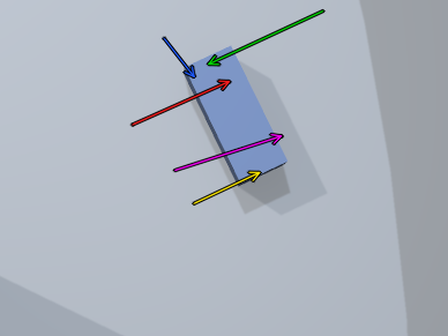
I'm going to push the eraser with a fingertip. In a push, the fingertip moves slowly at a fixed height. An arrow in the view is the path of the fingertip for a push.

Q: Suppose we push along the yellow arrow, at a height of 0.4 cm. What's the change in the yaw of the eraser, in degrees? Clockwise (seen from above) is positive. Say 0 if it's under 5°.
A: -31
